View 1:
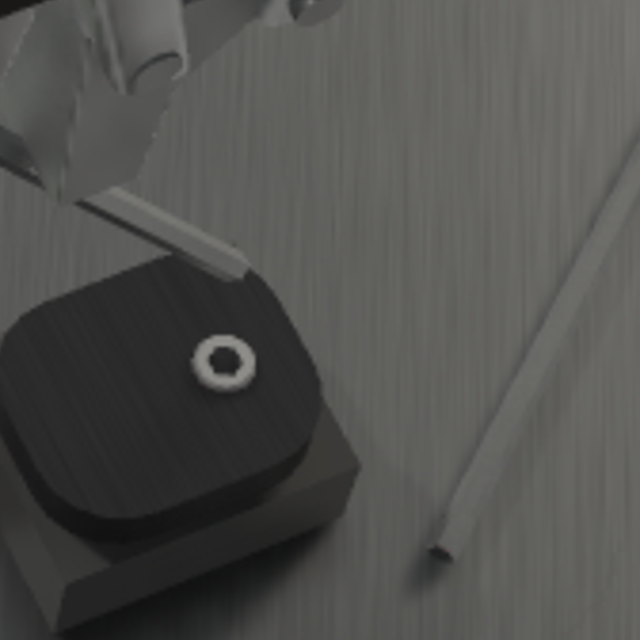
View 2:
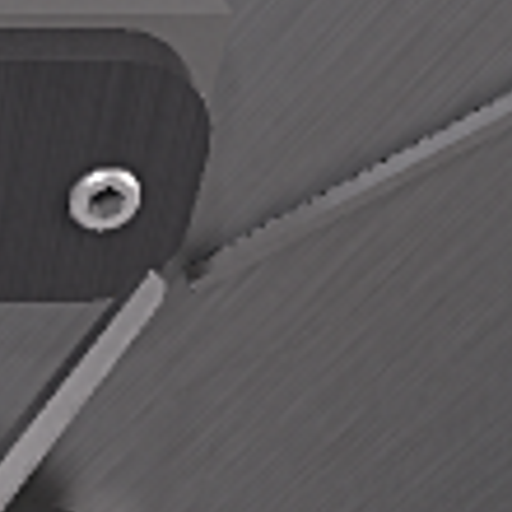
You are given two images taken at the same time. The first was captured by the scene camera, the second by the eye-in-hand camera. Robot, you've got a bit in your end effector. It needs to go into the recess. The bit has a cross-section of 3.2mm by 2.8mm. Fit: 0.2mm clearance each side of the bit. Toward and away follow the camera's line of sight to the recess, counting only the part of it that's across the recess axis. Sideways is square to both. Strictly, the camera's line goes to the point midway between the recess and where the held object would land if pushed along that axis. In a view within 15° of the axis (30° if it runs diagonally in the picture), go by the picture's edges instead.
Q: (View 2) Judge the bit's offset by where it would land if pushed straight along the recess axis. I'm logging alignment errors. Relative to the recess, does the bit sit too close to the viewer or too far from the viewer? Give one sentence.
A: It sits too close to the viewer.

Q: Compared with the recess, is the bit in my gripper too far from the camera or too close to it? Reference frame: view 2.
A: It's too close to the camera.

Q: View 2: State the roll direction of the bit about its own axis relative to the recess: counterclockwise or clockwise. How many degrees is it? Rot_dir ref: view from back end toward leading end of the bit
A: Unclear from this view: probably between 8° clockwise and 22° counterclockwise. A closer look or another angle would help.

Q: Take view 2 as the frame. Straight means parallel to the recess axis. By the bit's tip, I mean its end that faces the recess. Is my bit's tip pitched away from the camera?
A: Yes.

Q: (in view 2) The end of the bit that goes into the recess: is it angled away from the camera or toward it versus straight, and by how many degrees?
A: Away from the camera, 17°

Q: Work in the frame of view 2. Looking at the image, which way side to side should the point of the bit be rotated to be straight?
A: Left

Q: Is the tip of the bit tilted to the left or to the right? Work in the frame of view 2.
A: The tip is tilted to the right.

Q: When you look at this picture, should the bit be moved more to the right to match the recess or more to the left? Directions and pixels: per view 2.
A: left

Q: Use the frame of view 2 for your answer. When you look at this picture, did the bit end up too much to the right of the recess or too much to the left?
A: right
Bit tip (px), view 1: x=234, y=267
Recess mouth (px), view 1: x=225, y=361
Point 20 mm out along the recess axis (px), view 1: x=251, y=268
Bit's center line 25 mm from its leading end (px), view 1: x=129, y=212
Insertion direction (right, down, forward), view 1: [0.00, 0.47, 0.88]
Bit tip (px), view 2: x=149, y=285
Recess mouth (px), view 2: x=105, y=203
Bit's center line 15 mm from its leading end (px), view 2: x=77, y=377
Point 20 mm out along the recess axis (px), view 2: x=153, y=336
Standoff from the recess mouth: 0.0161 m
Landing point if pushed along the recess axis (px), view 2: x=110, y=181
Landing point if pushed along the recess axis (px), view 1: x=214, y=341

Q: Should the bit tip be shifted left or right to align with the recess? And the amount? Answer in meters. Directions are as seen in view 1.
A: 0.0016 m right
